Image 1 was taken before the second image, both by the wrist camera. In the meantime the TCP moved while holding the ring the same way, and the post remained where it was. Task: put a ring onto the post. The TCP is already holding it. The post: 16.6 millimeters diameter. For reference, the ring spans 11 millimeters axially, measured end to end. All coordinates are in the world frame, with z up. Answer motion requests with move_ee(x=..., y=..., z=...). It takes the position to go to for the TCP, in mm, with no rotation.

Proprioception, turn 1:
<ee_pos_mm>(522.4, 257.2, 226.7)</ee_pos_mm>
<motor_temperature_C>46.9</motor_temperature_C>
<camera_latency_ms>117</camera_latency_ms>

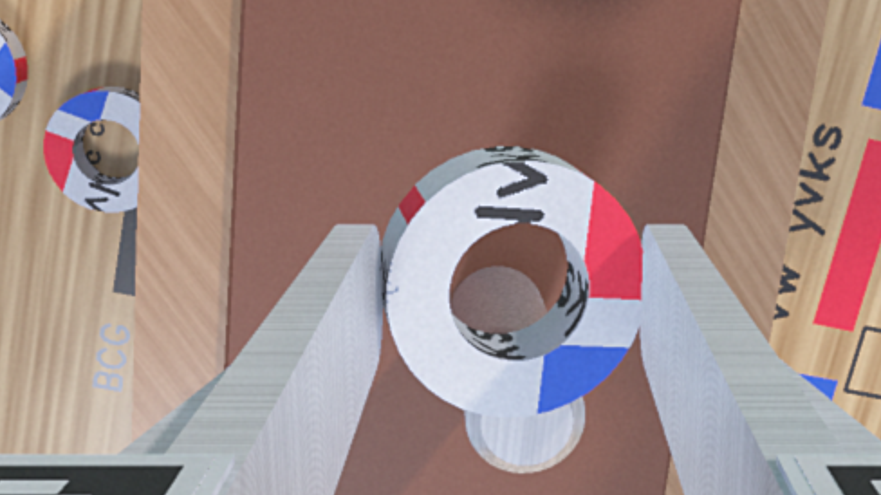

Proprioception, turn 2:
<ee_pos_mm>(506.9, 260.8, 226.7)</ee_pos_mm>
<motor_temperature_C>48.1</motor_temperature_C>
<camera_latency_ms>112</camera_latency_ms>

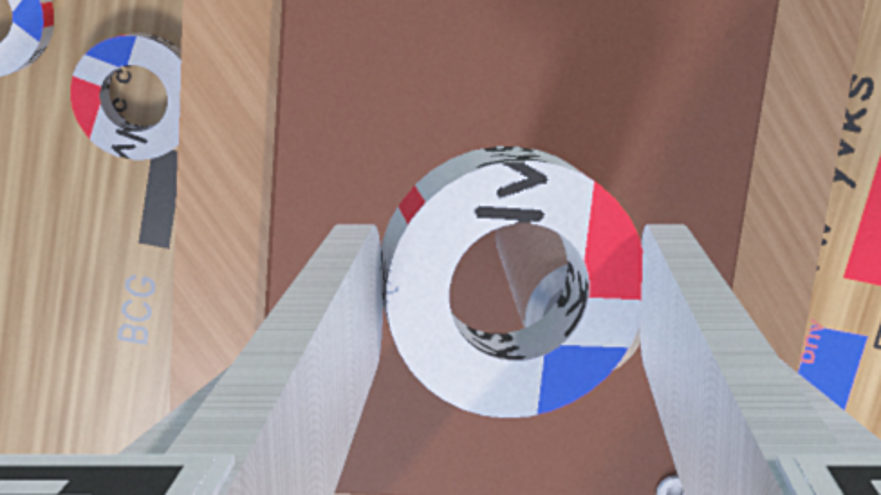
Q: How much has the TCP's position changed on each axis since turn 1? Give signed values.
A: (-15.5, 3.6, 0.0)
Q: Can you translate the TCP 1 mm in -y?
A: move_ee(x=506.9, y=259.8, z=226.7)
